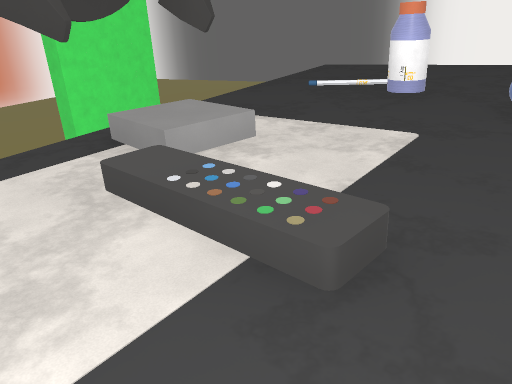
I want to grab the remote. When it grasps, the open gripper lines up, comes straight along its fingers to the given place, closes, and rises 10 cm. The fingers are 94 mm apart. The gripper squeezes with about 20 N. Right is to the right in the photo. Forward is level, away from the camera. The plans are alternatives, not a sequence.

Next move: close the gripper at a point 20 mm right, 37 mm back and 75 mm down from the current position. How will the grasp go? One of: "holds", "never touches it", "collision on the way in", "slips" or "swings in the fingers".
holds

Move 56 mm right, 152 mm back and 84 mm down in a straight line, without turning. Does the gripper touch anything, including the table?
Yes.

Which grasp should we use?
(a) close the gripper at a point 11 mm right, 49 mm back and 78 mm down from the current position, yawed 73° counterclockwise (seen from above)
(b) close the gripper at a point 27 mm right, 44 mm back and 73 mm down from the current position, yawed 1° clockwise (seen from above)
(b)

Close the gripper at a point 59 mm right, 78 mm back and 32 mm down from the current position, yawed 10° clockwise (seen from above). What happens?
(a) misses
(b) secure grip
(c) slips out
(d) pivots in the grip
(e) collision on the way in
a

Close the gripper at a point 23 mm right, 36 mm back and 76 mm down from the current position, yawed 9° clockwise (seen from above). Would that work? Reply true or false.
true

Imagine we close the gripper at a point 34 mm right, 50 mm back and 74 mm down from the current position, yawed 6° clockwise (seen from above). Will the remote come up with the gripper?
Yes.

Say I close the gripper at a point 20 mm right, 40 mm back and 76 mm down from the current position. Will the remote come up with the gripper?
Yes

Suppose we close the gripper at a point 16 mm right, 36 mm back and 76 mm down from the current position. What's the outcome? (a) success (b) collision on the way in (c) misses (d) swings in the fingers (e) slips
a
